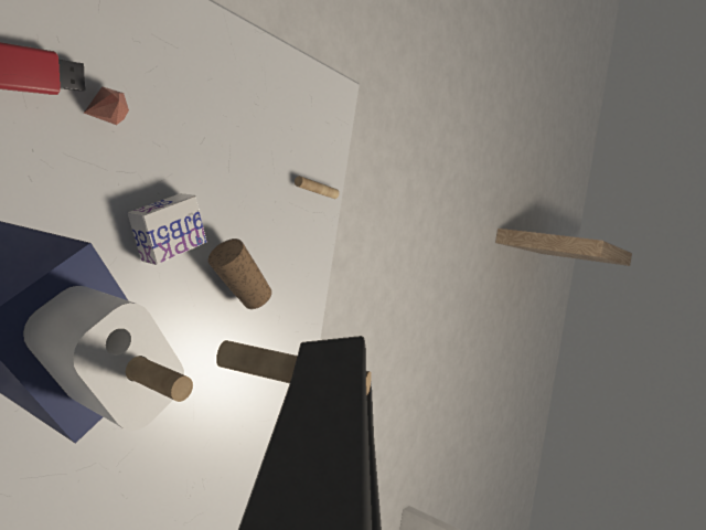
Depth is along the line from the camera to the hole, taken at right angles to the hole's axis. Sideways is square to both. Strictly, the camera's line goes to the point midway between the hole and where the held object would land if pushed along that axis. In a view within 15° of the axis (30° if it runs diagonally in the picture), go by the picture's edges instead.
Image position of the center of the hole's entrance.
[118, 341]
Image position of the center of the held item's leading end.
[223, 353]
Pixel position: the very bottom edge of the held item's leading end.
[218, 367]
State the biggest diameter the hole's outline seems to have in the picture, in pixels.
29
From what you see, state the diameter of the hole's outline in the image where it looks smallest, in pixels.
23
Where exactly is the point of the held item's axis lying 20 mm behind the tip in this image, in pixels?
[289, 368]
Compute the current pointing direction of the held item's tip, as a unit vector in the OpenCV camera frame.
[-0.95, -0.16, 0.26]
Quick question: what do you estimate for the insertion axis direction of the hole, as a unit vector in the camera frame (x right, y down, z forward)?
[-0.80, -0.15, 0.58]
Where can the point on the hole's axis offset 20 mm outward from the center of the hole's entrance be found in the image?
[157, 357]
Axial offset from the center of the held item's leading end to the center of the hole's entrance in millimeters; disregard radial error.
37.8 mm
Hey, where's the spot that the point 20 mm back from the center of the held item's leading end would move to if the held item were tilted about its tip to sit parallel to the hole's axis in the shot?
[274, 372]
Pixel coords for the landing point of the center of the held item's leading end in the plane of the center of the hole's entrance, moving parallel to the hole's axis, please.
[144, 324]
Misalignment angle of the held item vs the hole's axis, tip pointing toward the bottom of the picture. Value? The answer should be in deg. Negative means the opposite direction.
7
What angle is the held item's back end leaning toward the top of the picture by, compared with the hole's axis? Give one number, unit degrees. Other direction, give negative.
7
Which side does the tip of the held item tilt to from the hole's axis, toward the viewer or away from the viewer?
Toward
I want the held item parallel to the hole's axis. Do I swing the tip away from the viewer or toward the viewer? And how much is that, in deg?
19° away
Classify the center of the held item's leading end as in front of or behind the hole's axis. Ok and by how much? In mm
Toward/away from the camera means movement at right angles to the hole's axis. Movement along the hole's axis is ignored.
5.9 mm behind
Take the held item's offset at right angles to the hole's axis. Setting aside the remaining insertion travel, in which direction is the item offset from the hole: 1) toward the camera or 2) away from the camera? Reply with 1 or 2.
2
